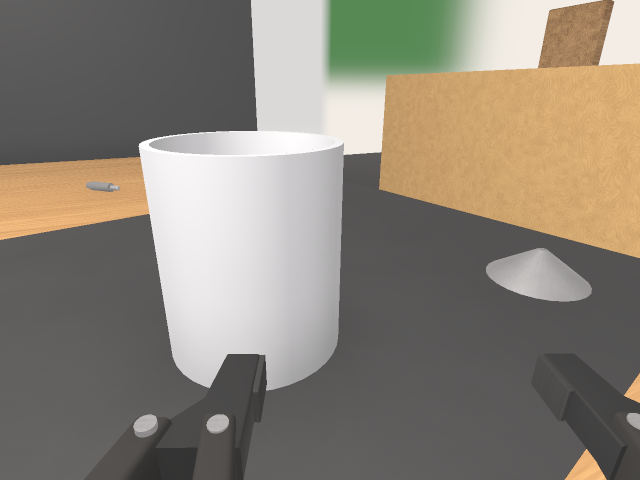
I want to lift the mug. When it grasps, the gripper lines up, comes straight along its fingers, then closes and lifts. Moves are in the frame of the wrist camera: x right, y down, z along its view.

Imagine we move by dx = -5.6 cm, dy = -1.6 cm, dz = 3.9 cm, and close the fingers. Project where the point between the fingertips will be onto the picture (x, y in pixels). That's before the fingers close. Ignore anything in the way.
(234, 292)

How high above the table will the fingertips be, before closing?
4.0 cm

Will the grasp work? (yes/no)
no

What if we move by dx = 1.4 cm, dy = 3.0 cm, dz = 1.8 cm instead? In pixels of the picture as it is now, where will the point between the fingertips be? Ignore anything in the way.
(433, 442)
